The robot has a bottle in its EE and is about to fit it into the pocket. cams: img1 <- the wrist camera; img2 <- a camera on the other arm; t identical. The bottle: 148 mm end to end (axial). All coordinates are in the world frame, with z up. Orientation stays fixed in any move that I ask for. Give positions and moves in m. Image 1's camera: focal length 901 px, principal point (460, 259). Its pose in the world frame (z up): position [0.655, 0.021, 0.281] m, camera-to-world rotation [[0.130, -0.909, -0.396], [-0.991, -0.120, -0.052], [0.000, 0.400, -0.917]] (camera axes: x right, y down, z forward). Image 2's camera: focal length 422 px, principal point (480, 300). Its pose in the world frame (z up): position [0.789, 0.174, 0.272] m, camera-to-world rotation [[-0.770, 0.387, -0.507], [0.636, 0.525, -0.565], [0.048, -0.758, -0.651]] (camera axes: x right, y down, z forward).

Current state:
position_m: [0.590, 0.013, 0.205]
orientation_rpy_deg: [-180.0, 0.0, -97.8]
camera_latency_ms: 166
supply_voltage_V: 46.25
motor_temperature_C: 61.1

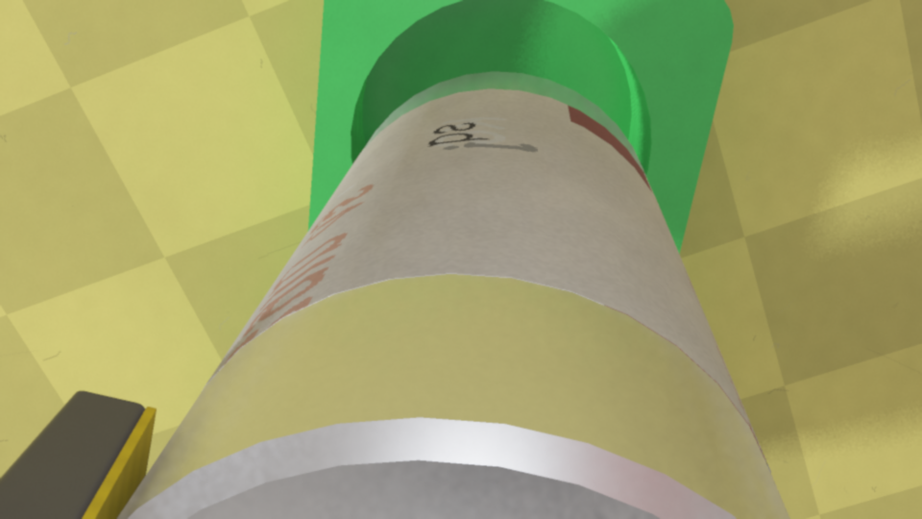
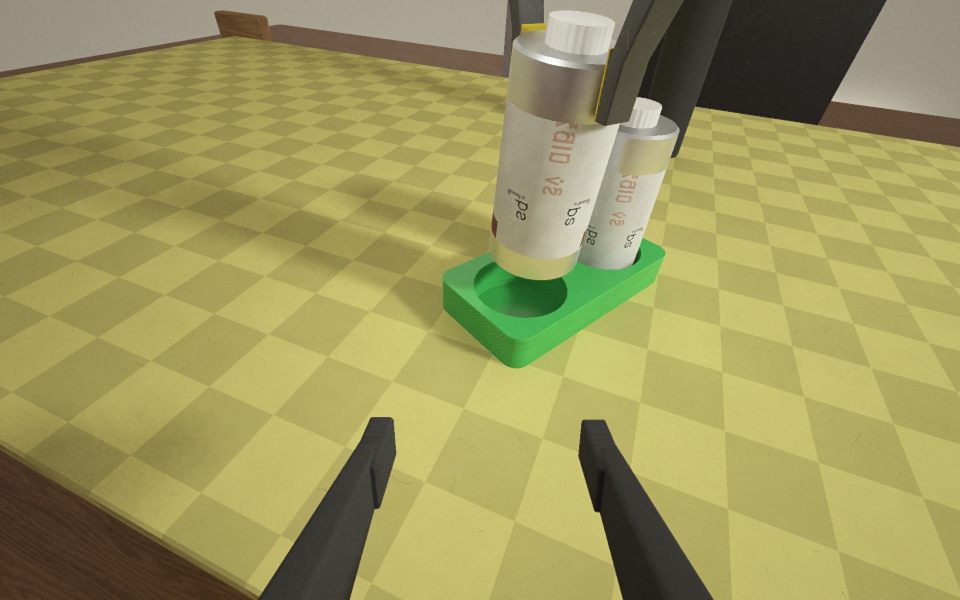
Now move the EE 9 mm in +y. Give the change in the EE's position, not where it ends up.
[0.000, 0.009, 0.000]

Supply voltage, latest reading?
46.25 V
